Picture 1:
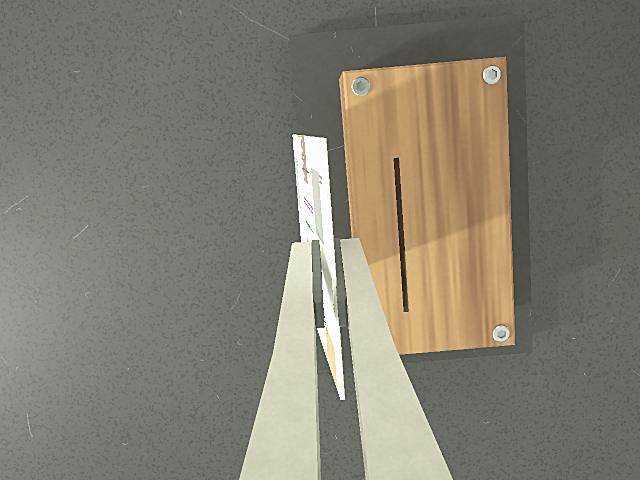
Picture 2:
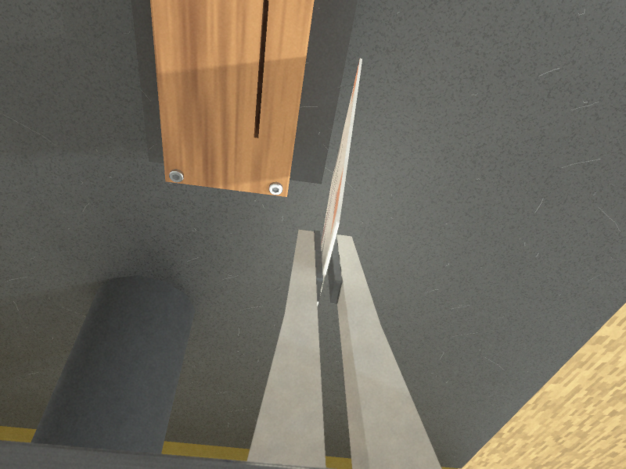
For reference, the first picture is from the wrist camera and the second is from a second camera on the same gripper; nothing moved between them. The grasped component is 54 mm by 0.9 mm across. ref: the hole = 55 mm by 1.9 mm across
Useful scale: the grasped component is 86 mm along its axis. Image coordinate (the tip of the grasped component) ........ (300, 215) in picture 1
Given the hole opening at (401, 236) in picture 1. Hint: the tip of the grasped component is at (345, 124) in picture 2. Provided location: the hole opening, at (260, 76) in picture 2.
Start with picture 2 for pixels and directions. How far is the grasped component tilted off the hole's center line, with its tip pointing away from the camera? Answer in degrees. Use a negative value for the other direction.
0
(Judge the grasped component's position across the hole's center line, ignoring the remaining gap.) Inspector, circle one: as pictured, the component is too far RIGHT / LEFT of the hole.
Right
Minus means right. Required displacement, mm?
33.6 mm
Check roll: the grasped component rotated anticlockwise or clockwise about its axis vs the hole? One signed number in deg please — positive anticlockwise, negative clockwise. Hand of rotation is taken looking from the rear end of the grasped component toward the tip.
-1
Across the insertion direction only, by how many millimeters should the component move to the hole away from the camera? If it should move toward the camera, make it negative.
-13.2 mm
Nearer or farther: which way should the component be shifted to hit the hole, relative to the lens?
Nearer
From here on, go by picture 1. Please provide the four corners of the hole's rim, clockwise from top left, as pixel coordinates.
(393, 159), (399, 158), (408, 310), (403, 310)
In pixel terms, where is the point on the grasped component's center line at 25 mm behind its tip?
(307, 227)
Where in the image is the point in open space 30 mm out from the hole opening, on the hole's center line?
(414, 254)
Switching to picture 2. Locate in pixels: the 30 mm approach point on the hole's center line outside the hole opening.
(251, 119)
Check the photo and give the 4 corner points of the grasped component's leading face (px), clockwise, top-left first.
(359, 61), (361, 62), (334, 177), (332, 176)
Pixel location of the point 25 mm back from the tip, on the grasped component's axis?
(339, 162)
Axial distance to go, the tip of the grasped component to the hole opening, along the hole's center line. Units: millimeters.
6.7 mm
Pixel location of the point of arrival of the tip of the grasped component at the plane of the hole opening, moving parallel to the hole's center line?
(345, 115)
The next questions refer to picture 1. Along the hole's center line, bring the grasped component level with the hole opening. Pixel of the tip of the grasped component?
(300, 213)
